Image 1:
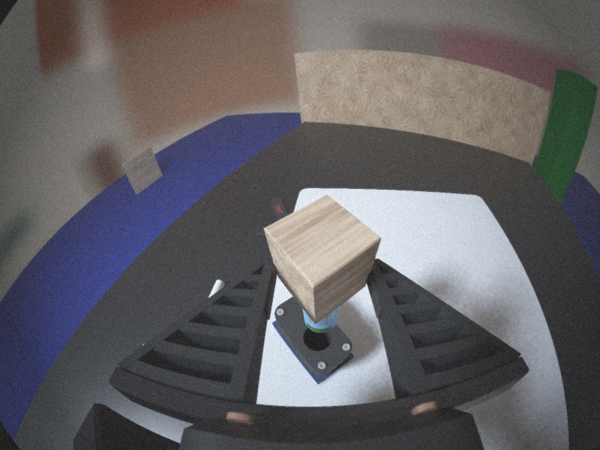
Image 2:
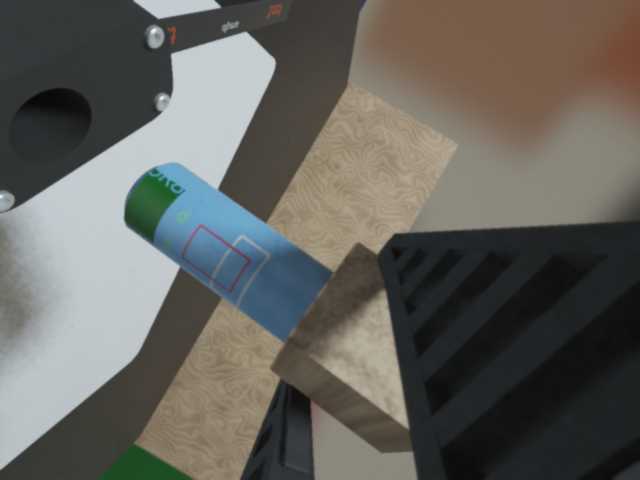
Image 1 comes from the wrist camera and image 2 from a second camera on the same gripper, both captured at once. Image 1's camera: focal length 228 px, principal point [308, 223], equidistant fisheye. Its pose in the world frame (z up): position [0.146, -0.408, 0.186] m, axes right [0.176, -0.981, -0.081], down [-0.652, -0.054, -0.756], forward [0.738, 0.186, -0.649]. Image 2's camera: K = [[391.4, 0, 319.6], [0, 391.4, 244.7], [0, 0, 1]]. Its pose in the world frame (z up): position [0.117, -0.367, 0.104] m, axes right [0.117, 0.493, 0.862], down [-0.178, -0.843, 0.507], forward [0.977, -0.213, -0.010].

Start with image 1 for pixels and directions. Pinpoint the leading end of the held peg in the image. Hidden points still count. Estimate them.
[320, 318]

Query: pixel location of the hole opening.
[317, 337]

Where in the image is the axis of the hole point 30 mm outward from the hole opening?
[319, 324]

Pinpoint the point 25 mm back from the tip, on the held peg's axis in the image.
[321, 302]

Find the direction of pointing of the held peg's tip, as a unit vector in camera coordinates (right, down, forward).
[0.04, 0.68, 0.73]

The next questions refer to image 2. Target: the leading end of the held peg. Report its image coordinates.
[150, 192]

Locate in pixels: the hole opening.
[53, 127]

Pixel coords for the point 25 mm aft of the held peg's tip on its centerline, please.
[236, 254]

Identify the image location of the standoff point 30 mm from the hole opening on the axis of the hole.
[156, 207]

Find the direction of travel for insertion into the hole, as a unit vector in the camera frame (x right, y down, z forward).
[-0.79, -0.60, 0.08]

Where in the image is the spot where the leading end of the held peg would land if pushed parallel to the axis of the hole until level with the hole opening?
[72, 131]

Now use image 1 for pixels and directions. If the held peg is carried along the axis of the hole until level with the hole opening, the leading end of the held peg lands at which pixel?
[319, 330]

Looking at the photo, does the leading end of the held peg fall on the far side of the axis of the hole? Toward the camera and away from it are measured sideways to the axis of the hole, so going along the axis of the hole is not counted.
Yes

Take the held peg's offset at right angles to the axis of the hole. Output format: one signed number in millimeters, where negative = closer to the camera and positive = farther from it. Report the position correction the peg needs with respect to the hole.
-5.3

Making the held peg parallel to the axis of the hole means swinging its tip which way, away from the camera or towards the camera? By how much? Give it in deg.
0 degrees

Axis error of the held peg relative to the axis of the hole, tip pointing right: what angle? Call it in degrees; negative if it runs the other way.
2

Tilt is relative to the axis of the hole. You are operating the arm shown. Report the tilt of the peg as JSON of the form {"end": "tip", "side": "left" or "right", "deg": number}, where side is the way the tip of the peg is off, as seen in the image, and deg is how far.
{"end": "tip", "side": "right", "deg": 2}

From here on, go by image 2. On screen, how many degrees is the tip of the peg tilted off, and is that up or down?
2°, down

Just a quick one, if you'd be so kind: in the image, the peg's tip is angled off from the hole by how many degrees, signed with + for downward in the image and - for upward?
+2°
